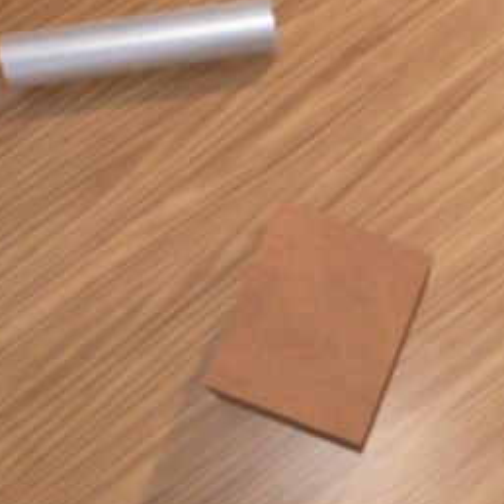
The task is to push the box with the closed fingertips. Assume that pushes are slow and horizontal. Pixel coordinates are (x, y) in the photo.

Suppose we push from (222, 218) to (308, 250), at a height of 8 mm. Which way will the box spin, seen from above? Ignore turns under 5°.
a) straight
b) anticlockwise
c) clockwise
c
